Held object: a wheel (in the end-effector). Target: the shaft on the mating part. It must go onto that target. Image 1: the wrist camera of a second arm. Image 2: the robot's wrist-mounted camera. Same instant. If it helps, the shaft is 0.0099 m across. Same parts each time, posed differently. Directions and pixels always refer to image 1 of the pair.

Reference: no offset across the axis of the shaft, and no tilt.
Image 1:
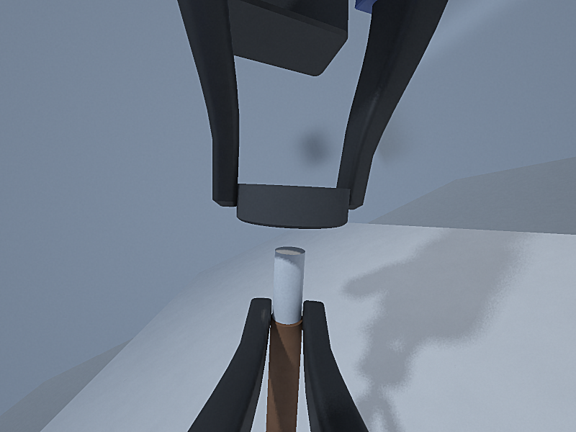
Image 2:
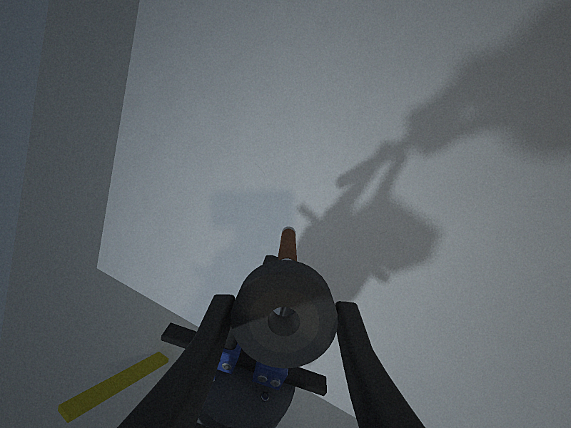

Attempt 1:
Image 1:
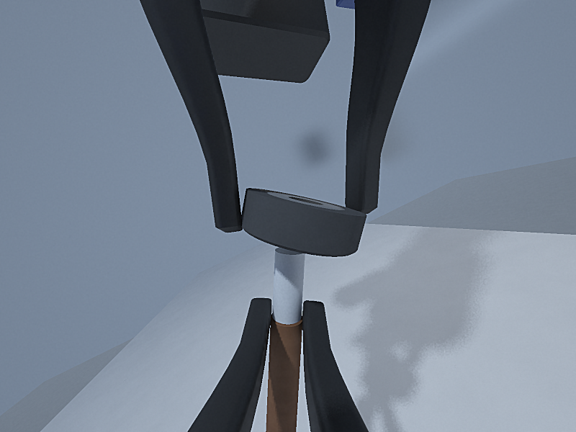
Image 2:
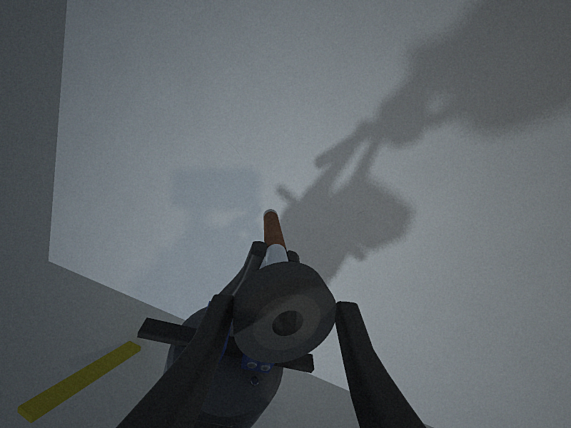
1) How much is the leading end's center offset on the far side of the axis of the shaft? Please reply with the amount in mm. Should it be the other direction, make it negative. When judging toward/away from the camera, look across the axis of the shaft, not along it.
-6
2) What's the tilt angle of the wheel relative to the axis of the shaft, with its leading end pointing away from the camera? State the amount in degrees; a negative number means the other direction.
2.0
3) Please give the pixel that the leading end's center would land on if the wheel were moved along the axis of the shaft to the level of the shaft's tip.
[296, 255]
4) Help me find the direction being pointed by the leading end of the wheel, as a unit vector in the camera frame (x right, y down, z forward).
[-0.21, 0.97, 0.15]

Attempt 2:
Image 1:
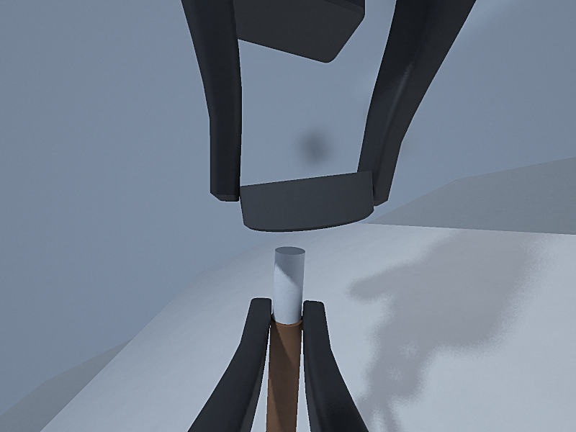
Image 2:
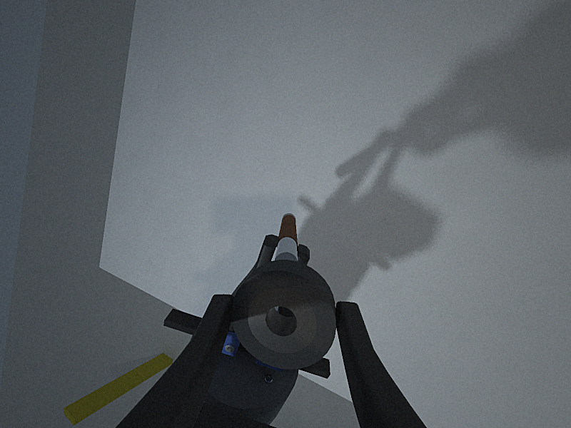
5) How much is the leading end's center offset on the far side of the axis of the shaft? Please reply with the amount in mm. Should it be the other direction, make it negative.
-10
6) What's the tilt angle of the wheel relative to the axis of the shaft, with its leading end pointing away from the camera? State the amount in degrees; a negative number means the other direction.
2.6
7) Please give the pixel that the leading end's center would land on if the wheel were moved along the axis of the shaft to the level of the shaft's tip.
[304, 260]
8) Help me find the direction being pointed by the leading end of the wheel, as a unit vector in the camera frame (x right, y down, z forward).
[0.12, 0.98, 0.15]

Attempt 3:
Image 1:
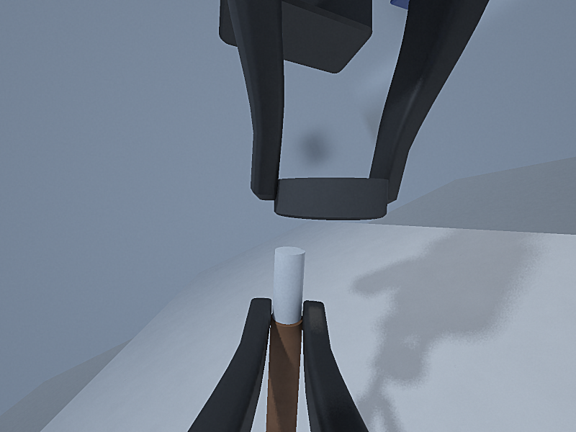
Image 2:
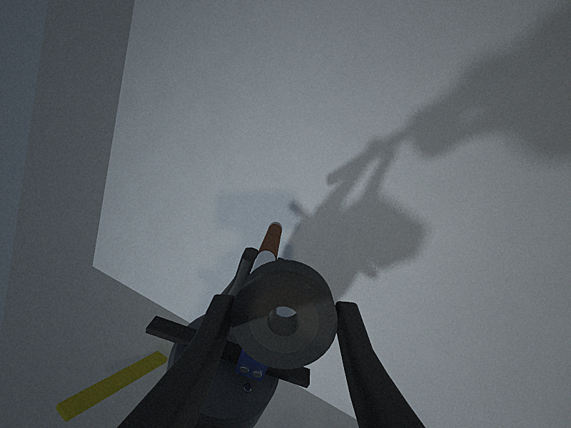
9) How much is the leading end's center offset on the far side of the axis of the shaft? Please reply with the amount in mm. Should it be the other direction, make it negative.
2
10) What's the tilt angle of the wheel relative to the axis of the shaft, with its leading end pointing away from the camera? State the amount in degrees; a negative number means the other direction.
-0.3
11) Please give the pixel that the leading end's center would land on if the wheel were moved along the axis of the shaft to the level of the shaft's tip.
[325, 251]
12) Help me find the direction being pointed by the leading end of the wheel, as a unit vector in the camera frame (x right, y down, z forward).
[-0.01, 0.99, 0.11]
